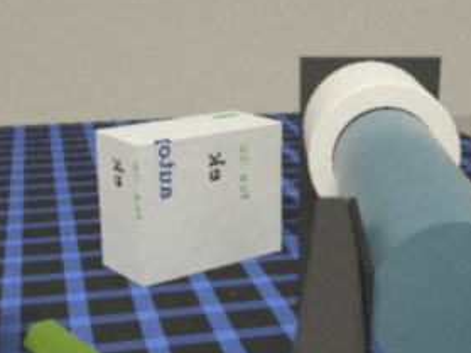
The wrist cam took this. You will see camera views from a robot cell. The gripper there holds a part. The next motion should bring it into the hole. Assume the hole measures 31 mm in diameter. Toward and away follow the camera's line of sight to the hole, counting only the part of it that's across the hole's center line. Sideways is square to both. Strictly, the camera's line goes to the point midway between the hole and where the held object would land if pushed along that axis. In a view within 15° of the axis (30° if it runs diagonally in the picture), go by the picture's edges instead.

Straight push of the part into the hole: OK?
Yes. It's lined up and straight, so slide it straight in.
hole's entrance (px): (384, 158)
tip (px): (386, 161)
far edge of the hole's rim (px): (407, 203)
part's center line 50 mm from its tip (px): (410, 211)
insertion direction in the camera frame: [0.01, -0.30, 0.95]
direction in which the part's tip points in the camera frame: [0.01, -0.30, 0.95]
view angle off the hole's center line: 15°
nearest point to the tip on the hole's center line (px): (386, 161)
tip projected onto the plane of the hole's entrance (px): (384, 158)
